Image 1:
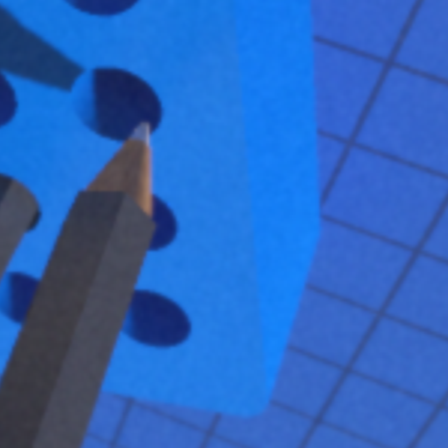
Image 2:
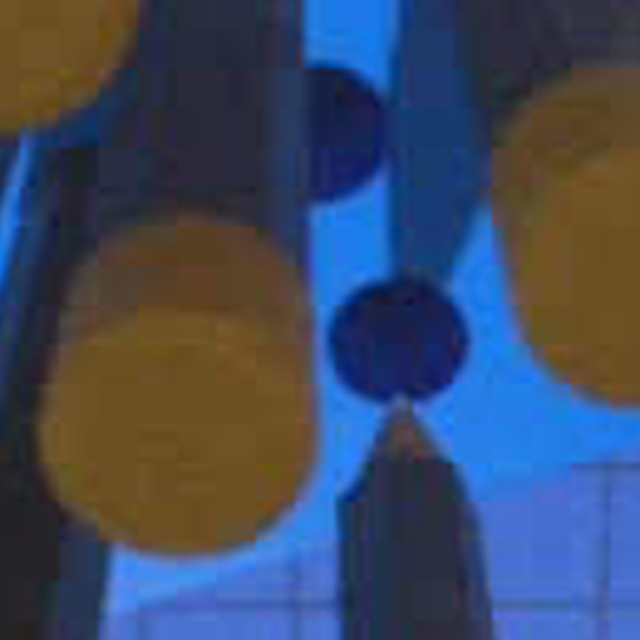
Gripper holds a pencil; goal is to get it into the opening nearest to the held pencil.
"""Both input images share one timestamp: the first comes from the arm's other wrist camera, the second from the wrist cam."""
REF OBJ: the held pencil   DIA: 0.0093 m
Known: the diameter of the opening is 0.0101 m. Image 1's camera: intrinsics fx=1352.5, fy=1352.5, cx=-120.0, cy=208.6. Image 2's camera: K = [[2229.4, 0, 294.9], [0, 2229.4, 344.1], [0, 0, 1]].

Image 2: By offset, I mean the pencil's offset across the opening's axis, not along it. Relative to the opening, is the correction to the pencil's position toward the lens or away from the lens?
Toward the lens
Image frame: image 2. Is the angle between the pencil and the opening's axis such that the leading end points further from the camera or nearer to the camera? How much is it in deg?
nearer, 3°
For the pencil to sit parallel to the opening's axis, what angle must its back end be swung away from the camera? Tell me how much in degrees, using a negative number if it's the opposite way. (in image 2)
-3
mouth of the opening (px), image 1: (115, 105)
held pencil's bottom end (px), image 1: (145, 126)
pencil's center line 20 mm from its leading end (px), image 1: (94, 261)
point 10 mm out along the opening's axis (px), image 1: (86, 165)
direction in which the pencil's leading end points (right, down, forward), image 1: [0.36, -0.68, 0.63]
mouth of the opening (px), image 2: (397, 342)
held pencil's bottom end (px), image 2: (399, 400)
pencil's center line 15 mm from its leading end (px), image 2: (408, 514)
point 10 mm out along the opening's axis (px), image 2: (404, 405)
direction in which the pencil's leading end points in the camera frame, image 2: [0.00, -0.46, 0.89]
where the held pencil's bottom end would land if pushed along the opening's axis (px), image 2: (398, 390)
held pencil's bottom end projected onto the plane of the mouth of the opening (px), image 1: (149, 116)
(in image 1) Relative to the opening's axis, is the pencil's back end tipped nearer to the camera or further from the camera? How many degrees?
0°
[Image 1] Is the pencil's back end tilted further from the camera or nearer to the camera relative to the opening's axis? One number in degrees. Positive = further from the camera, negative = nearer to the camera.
0
